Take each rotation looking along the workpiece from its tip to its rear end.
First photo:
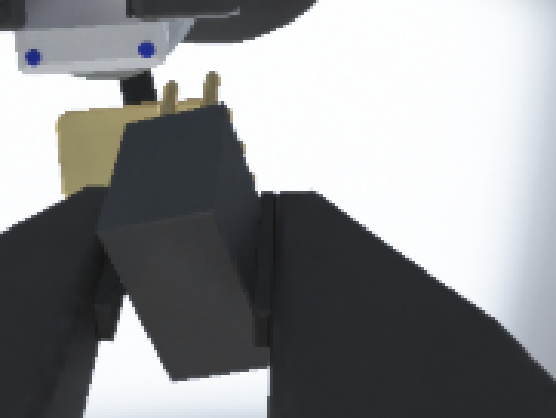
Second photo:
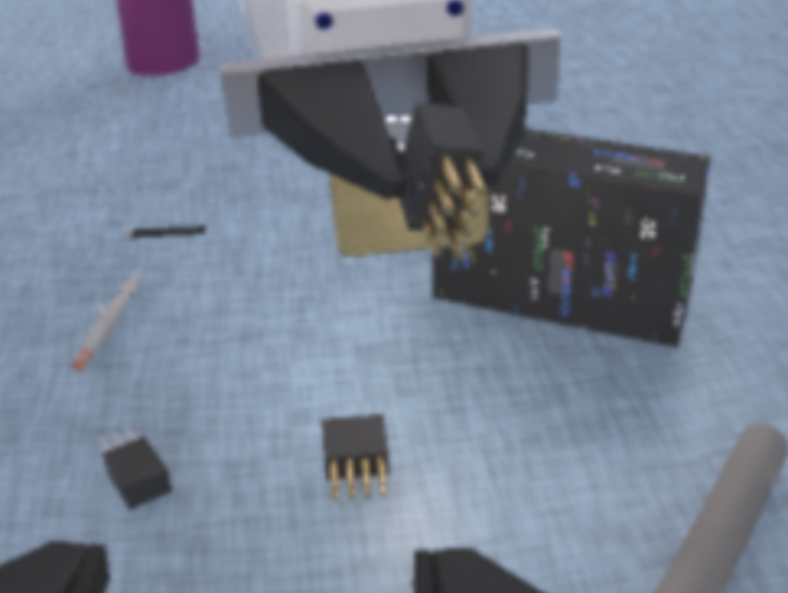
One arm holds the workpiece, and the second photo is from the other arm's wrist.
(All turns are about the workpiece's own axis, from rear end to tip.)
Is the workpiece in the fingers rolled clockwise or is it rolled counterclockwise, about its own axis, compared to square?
clockwise
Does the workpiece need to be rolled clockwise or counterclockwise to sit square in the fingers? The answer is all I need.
counterclockwise
